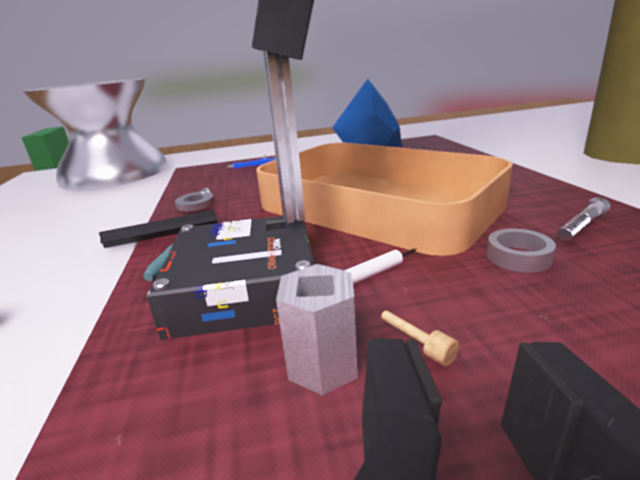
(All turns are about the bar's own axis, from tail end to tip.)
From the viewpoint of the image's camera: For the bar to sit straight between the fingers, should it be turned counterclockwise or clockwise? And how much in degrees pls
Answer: 13° clockwise
